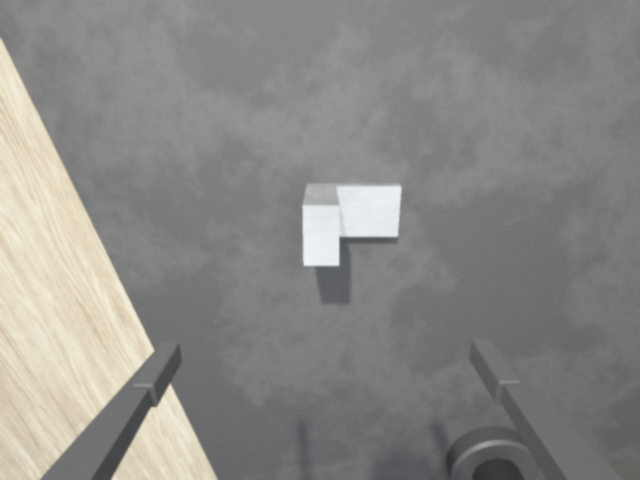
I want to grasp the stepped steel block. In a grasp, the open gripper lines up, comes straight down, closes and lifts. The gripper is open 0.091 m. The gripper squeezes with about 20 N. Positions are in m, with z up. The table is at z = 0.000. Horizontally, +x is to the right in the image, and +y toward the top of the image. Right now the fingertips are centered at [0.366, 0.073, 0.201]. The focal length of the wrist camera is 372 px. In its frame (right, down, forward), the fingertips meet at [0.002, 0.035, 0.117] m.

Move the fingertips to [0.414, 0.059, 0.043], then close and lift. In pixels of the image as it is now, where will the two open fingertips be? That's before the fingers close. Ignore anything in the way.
[327, 232] and [452, 231]

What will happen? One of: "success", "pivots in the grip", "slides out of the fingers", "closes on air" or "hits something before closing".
hits something before closing

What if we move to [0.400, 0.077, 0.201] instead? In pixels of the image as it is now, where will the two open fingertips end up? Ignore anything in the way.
[287, 340] and [580, 337]

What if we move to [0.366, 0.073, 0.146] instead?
[224, 276] and [424, 274]
